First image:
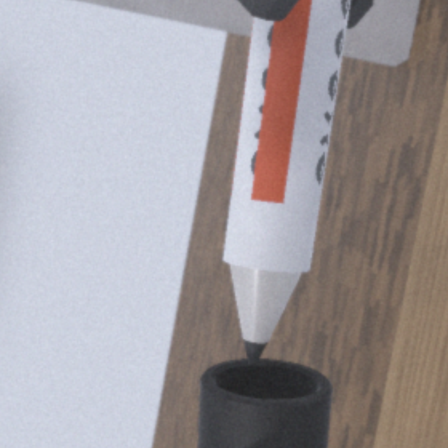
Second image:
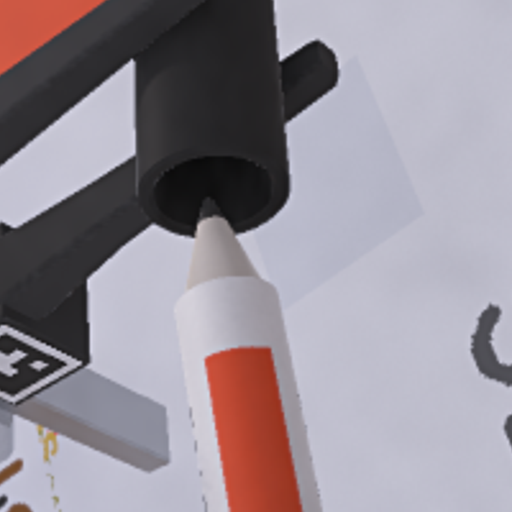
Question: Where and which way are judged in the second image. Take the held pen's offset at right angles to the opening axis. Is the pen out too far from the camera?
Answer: No
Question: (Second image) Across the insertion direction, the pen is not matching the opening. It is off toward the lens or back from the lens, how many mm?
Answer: Toward the lens, 1.7 mm.
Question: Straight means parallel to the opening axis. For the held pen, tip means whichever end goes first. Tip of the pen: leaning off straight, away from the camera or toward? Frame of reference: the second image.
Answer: Toward
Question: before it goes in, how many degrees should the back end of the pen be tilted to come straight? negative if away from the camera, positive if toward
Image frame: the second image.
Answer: +1.9°
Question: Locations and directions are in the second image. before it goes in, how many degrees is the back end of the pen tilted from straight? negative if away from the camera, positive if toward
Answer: -1.9°
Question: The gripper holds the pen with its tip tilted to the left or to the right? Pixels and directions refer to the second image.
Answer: The tip is tilted to the left.
